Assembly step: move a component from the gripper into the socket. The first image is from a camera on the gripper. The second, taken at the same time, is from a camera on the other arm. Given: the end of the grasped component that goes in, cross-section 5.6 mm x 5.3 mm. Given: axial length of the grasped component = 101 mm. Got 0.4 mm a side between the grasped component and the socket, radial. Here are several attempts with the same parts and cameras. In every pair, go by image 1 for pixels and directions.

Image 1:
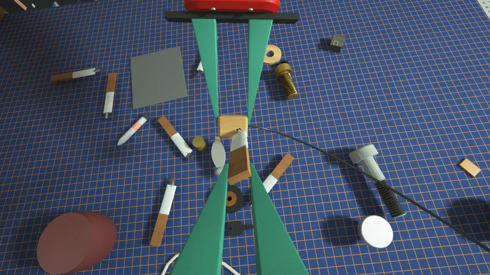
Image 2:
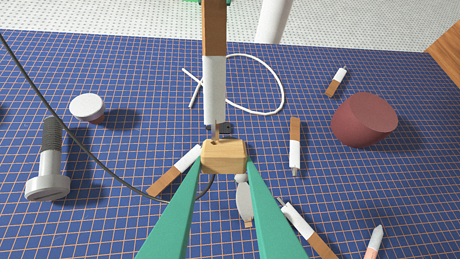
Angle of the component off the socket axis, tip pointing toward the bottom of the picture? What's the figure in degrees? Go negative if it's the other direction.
-4.5
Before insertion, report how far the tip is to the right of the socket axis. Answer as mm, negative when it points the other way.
0.1
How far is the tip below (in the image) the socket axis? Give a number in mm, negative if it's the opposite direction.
-0.2

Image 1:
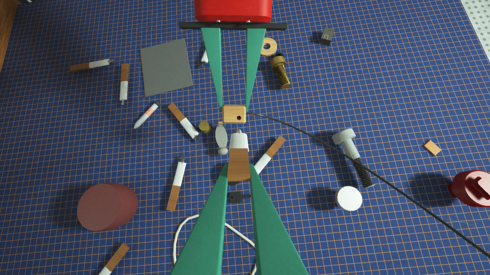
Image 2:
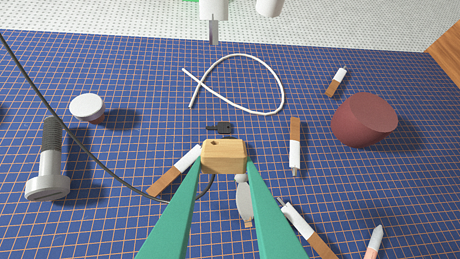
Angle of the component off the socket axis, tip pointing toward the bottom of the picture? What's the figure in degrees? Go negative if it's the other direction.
0.0
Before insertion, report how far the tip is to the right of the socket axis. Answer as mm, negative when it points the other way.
0.0
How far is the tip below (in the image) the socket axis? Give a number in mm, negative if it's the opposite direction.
0.0
